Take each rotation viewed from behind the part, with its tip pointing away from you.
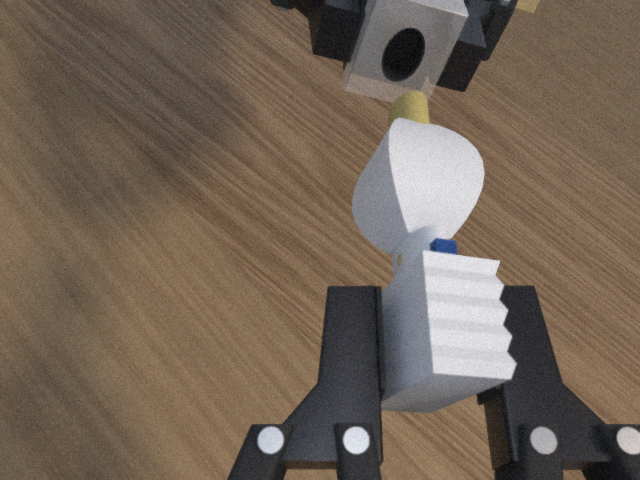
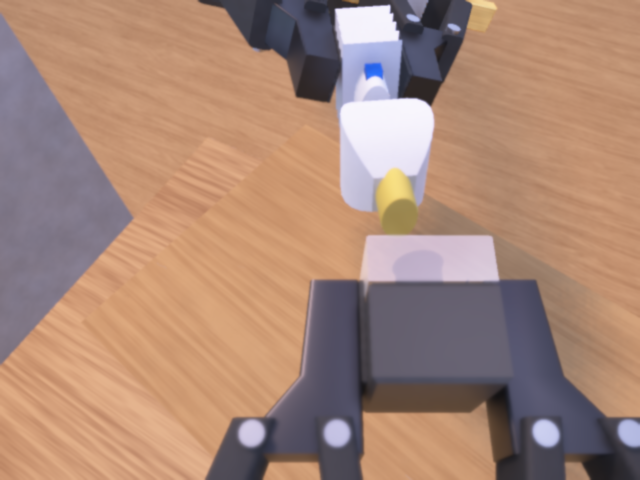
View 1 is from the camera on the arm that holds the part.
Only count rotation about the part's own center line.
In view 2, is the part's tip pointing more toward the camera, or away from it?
toward
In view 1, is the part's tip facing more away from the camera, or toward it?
away
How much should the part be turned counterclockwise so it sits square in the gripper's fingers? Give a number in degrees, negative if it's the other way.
16.5
